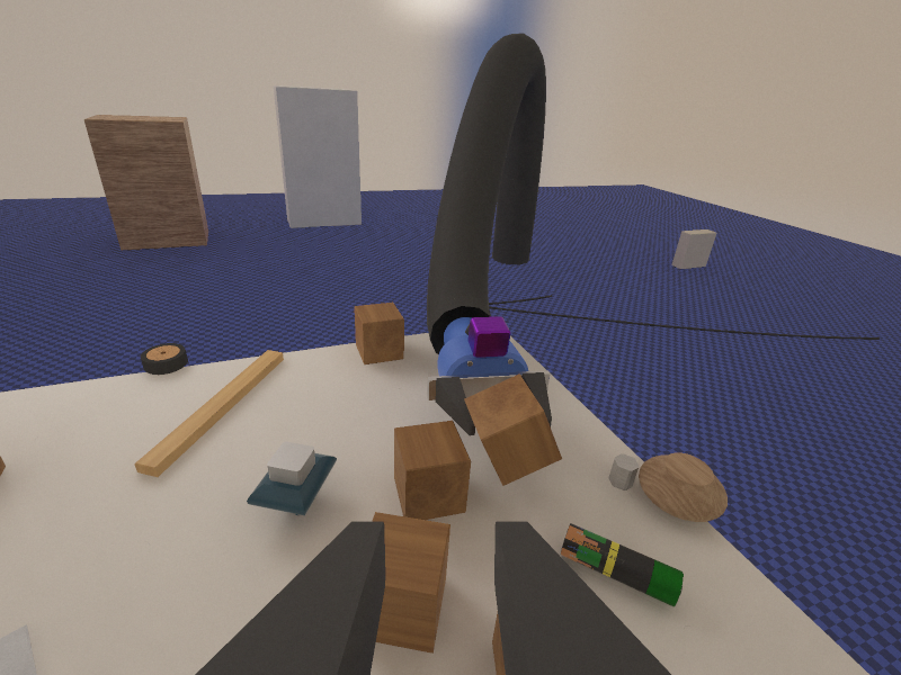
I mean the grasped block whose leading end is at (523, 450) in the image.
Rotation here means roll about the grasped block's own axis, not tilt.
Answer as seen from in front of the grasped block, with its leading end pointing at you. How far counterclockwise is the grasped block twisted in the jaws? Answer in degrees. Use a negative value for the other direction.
25

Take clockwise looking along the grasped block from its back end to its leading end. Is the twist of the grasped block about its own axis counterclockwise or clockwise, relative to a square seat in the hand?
Clockwise

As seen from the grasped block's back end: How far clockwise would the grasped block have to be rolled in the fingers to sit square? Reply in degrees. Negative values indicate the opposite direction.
-25

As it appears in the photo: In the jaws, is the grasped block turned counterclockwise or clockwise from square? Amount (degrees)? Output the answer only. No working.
Counterclockwise, 25°

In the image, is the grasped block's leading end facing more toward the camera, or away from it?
Toward
